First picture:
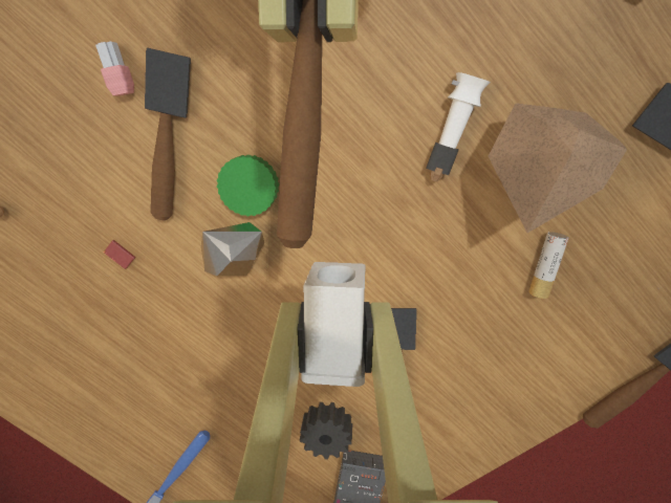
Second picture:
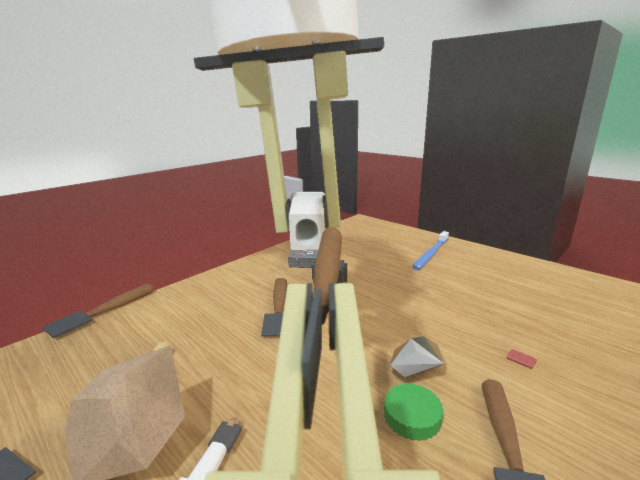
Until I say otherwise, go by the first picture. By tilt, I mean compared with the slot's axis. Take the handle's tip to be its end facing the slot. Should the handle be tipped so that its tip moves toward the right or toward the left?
Its tip should move toward the right.
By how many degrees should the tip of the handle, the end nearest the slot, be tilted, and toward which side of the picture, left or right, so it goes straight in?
6° to the right
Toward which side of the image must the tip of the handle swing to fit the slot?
Right
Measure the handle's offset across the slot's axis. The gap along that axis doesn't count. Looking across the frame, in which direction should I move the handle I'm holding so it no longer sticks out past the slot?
To the right.
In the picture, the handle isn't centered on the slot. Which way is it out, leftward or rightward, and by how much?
Leftward, 16.0 mm
